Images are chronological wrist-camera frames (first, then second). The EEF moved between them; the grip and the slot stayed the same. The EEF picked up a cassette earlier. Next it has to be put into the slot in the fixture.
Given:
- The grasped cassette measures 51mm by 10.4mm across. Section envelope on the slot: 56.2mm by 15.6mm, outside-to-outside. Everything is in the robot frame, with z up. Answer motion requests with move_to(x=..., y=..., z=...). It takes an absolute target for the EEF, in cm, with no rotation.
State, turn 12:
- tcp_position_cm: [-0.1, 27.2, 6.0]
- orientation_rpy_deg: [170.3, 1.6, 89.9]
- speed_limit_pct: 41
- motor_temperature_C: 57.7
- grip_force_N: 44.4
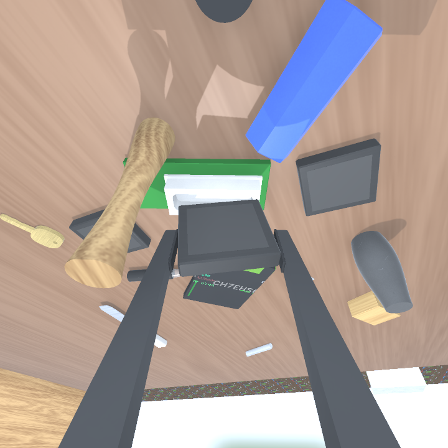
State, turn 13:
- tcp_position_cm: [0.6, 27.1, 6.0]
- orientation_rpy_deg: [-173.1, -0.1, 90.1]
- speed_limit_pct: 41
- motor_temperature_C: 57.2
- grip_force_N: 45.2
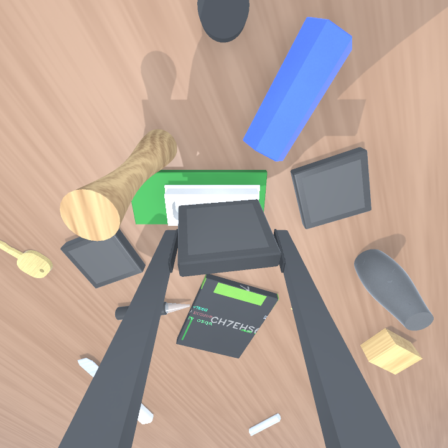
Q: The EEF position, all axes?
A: [0.6, 27.1, 6.0]

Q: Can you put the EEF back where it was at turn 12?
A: move_to(x=-0.1, y=27.2, z=6.0)

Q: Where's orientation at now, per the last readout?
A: [-173.1, -0.1, 90.1]
